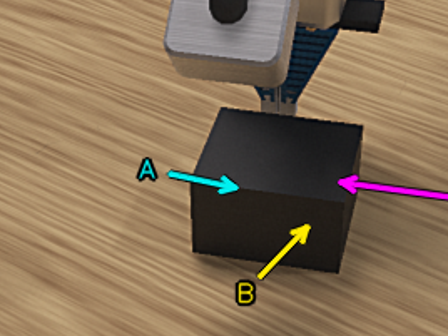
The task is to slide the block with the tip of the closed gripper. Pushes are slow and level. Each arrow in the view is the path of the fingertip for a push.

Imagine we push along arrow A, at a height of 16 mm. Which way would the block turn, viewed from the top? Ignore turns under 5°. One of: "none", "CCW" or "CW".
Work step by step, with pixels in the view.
The push goes from (170, 173) to (235, 187).
In the view, it goes mostly right.
The center of mass is at (278, 188). Projected to the push's height, it's at (278, 195).
The push's line passes through the center of mass.
Pushing right, through the center of mass, slides it with almost no turn.
Answer: none
